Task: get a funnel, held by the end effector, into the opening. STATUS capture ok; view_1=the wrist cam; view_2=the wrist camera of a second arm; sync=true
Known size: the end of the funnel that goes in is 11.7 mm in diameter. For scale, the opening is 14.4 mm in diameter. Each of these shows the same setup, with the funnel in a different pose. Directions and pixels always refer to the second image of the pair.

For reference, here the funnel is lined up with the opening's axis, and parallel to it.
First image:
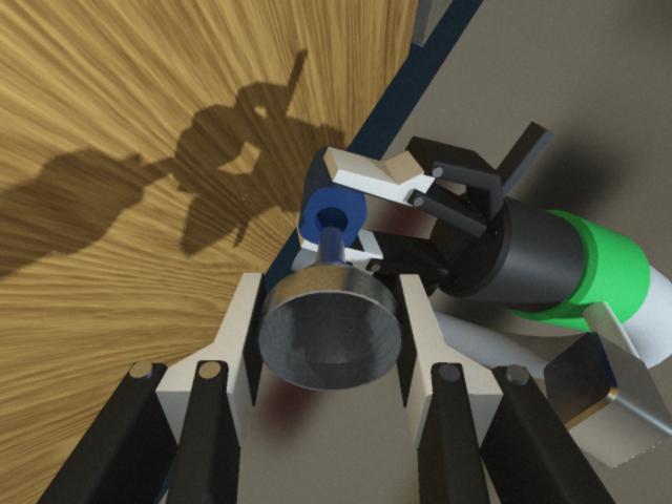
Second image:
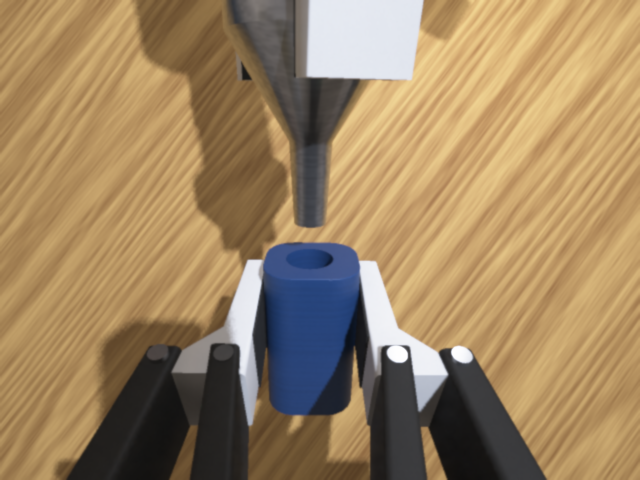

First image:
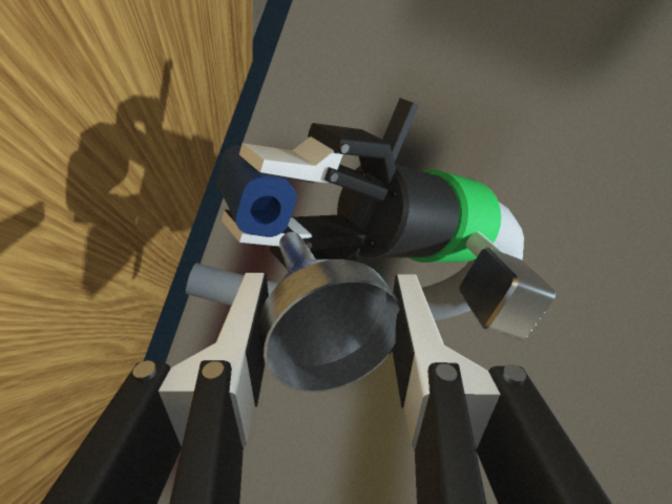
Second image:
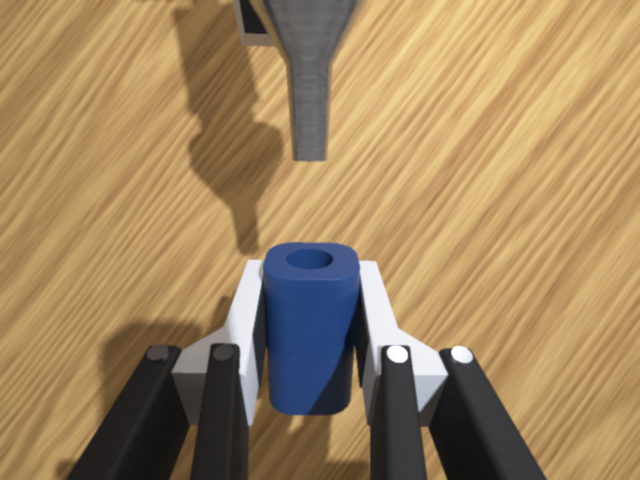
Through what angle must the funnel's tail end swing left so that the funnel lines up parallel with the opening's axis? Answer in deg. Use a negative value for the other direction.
-1
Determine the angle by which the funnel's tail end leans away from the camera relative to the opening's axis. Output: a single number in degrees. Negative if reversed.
5
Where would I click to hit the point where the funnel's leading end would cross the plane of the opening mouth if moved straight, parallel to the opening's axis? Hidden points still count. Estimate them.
(309, 261)
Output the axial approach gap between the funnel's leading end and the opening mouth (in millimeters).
29.8 mm

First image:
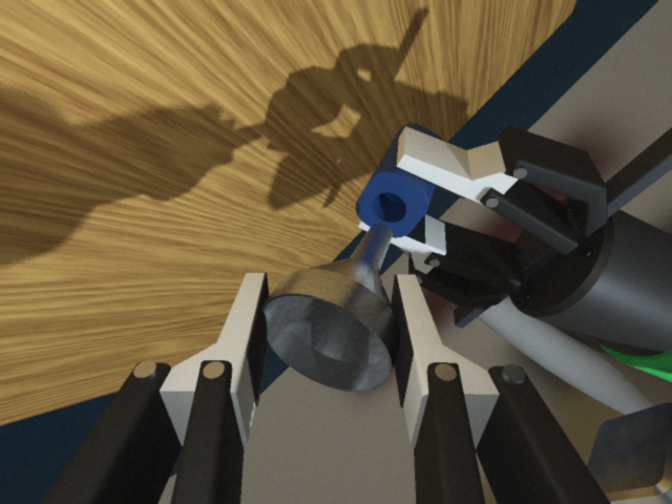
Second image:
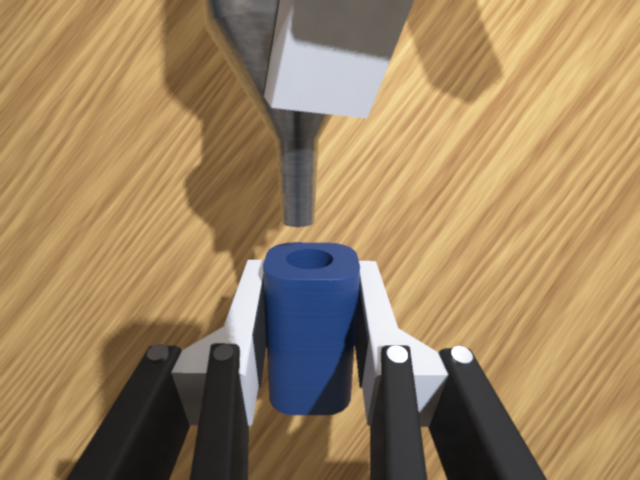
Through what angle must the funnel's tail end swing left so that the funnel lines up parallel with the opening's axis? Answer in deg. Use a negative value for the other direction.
-1
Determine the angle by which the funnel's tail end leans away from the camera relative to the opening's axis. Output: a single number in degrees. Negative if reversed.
2
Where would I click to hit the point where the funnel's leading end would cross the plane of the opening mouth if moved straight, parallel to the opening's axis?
(298, 260)
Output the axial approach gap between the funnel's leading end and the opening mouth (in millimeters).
12.2 mm

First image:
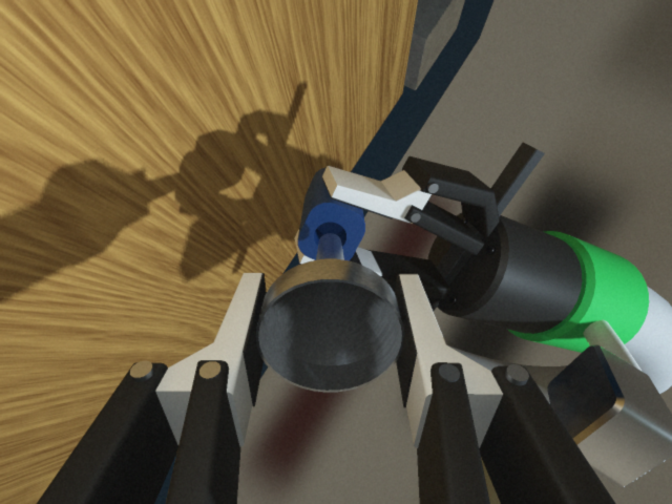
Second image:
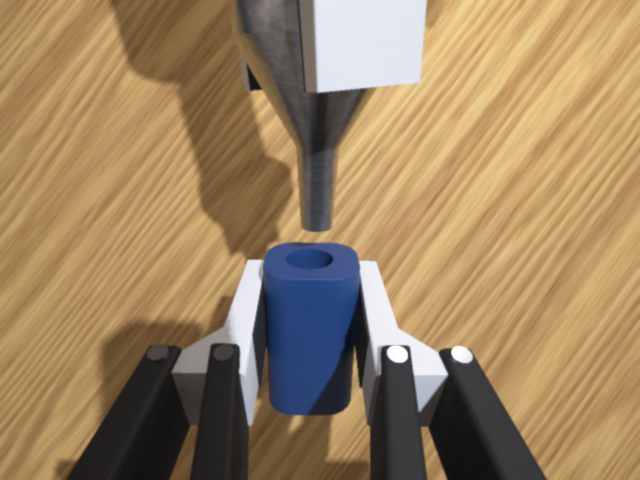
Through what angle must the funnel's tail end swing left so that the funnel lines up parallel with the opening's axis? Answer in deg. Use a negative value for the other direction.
0
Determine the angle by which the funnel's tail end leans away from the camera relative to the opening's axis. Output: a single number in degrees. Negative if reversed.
0
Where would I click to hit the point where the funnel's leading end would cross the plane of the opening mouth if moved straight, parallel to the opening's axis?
(316, 257)
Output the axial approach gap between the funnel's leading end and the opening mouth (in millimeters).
10.0 mm
